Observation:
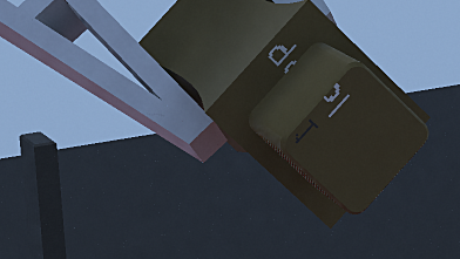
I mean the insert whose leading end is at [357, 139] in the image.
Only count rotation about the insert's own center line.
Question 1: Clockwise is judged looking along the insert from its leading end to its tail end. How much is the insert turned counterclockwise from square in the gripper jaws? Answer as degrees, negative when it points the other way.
4.9

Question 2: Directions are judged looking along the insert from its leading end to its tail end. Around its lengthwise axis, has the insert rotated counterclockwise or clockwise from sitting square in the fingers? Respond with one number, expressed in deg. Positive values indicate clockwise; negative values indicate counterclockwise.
-4.9

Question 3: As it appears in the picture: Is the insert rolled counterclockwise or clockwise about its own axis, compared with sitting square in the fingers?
counterclockwise
